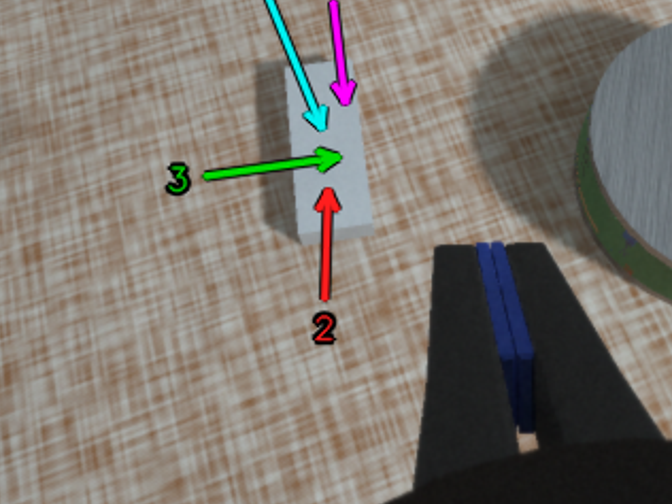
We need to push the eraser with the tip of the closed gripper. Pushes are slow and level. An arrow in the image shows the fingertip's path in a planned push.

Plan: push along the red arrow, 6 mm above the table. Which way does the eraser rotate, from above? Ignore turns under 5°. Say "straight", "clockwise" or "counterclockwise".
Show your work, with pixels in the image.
The push goes from (324, 298) to (328, 191).
In the image, it goes mostly up.
The center of mass is at (328, 148).
The push's line passes through the center of mass.
Pushing up, through the center of mass, slides it with almost no turn.
Answer: straight
